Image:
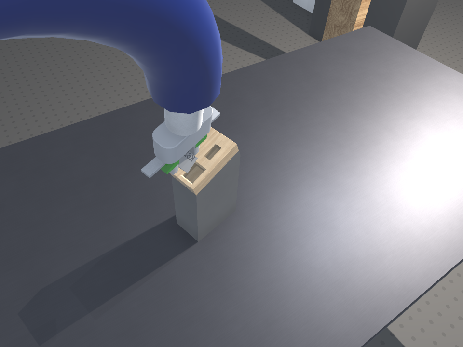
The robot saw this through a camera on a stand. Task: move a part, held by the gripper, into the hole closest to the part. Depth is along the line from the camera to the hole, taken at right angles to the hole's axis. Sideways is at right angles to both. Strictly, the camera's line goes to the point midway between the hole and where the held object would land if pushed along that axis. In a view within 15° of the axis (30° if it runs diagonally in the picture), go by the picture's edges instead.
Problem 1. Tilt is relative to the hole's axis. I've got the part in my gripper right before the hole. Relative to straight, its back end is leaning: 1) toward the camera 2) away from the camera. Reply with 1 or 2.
2
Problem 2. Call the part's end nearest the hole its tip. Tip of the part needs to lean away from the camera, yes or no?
Yes
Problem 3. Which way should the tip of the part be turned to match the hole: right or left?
Left
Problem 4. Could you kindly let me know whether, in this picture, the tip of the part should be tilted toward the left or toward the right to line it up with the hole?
The tip should be tilted toward the left.
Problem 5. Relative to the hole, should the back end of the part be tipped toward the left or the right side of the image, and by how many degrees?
Toward the right side, 17 degrees
